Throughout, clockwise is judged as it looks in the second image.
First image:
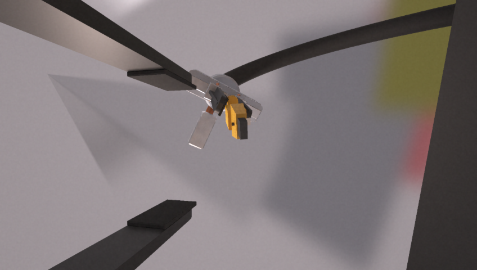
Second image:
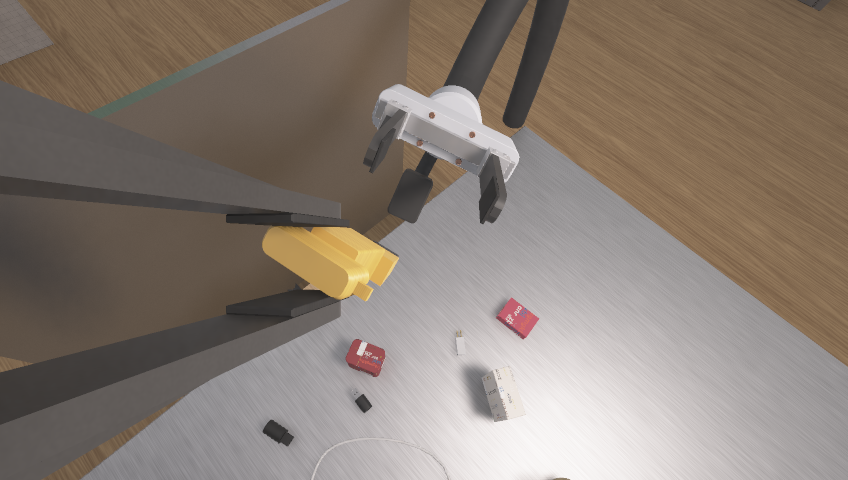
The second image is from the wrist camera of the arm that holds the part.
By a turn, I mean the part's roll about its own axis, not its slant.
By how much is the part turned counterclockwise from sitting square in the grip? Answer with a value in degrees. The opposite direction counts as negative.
-30.2
